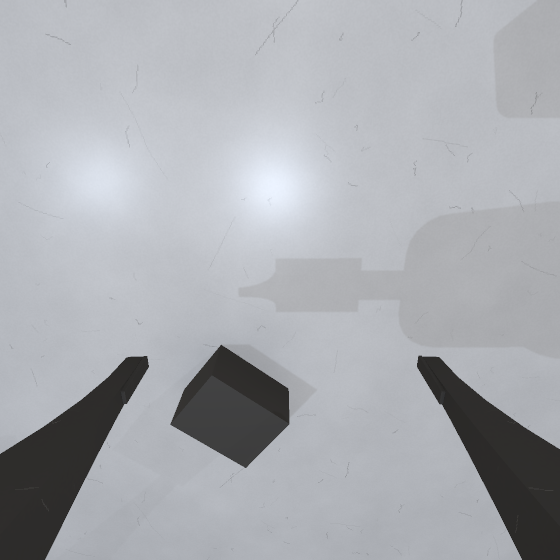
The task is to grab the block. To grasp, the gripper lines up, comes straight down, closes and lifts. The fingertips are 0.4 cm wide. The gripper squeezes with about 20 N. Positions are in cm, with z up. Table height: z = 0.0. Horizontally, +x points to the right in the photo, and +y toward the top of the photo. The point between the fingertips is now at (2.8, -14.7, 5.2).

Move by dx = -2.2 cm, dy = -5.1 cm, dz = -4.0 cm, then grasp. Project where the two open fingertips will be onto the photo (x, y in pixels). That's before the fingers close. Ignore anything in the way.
(144, 405) and (325, 405)

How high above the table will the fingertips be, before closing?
1.2 cm

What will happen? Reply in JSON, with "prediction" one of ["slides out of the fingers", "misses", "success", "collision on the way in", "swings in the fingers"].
{"prediction": "success"}

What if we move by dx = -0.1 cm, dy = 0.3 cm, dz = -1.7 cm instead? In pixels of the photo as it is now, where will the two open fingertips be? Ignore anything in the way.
(162, 328) and (400, 328)

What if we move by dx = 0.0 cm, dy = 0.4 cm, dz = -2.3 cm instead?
(168, 317) and (397, 317)

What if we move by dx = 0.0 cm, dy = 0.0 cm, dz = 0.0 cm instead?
(149, 360) and (418, 360)

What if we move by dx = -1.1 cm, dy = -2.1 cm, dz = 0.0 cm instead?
(124, 414) and (376, 414)

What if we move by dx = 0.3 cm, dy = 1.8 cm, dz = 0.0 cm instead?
(152, 308) and (437, 307)

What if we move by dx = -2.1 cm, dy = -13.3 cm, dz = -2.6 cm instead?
(157, 554) and (323, 554)

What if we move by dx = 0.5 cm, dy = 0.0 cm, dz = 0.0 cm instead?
(163, 360) and (432, 360)
